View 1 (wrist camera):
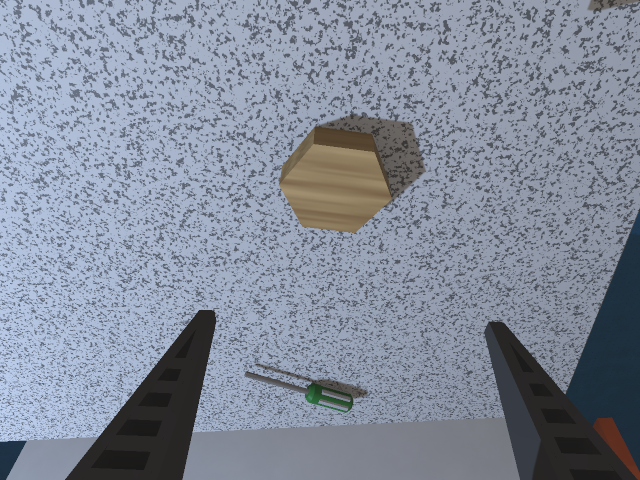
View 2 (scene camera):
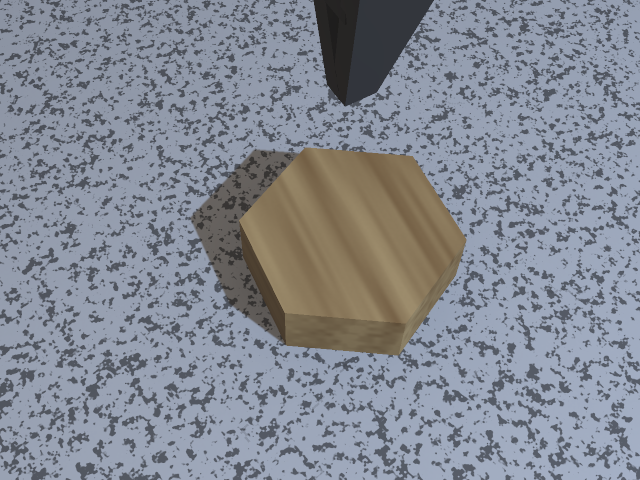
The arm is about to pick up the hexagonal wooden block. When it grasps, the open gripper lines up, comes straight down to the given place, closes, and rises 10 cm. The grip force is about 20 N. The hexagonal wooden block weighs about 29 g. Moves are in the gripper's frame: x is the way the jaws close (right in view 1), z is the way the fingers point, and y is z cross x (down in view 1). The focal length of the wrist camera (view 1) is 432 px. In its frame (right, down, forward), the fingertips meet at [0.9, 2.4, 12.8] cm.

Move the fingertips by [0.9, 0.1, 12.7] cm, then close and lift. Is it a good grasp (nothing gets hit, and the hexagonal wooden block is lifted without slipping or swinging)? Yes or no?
No
